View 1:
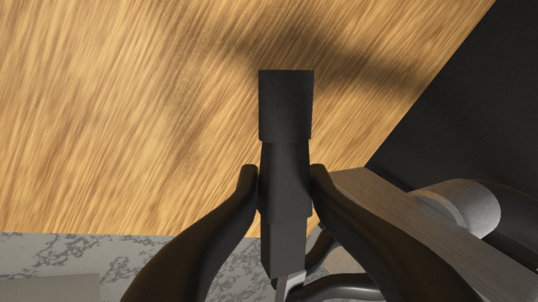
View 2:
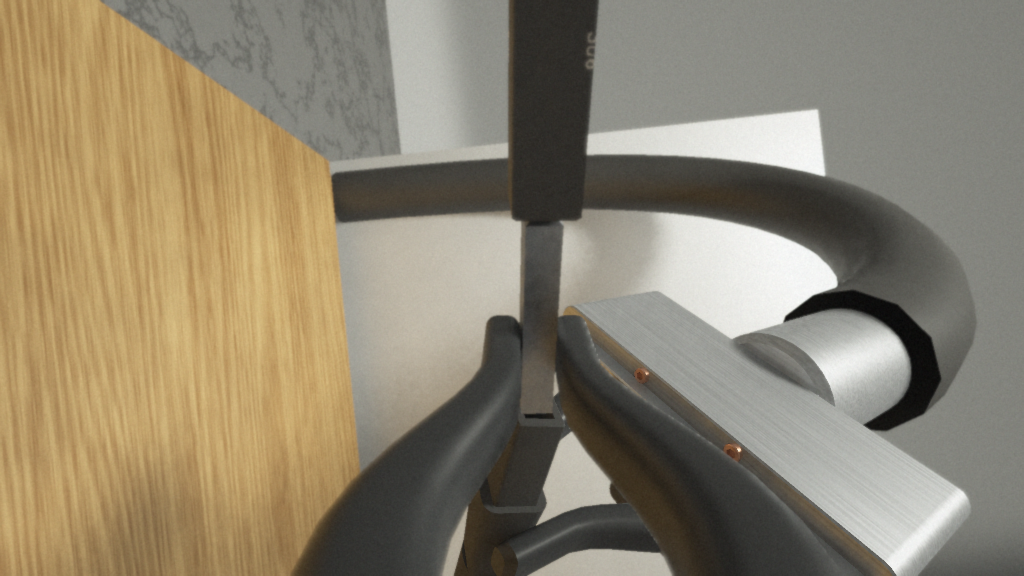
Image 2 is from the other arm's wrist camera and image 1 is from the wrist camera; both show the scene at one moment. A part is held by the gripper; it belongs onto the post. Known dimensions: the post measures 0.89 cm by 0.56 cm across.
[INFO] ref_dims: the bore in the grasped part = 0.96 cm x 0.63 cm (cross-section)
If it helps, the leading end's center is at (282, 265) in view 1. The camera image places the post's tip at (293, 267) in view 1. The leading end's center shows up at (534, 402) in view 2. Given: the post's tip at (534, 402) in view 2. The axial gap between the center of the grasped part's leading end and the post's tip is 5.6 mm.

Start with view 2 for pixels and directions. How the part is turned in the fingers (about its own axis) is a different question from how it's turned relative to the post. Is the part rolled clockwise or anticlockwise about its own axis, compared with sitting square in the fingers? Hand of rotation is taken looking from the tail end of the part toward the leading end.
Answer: Anticlockwise
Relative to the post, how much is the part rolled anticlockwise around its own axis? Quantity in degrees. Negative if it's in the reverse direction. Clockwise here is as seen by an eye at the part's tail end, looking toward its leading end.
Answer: -9.4
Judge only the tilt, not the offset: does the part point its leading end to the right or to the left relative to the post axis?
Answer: Right
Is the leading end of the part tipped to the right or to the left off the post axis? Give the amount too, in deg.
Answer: 12.4° right
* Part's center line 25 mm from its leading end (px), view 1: (283, 203)
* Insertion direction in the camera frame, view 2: [0.01, -0.88, -0.48]
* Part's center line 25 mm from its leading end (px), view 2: (507, 489)
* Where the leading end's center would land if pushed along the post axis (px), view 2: (535, 381)
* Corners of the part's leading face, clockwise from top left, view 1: (260, 261), (292, 252), (305, 270), (269, 280)
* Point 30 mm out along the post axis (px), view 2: (530, 508)
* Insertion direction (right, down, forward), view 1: [-0.08, 0.87, 0.48]
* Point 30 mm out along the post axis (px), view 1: (304, 207)
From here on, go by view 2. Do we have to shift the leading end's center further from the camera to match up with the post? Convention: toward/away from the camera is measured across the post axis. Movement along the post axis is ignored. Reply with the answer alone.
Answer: No
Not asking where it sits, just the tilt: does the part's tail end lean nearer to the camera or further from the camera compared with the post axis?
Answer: Nearer
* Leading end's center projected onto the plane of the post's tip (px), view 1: (280, 275)
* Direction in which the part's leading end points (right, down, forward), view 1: [-0.01, 0.96, 0.29]
